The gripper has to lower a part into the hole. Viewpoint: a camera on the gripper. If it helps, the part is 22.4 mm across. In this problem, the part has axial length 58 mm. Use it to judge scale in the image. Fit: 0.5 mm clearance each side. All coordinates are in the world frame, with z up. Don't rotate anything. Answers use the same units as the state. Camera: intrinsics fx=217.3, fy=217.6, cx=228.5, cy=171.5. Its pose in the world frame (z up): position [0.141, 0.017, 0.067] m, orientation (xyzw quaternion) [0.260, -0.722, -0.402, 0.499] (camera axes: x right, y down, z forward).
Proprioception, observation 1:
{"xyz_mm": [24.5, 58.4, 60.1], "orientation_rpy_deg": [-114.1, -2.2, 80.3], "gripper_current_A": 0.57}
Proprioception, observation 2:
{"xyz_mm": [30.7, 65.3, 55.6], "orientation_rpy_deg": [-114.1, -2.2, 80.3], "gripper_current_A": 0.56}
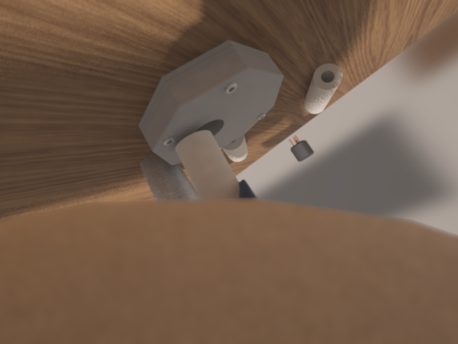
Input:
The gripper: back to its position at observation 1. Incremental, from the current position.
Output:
[-6.2, -6.9, 4.5]

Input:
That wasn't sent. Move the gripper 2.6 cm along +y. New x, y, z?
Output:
[30.7, 91.3, 55.6]

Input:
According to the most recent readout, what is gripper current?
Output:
0.56 A
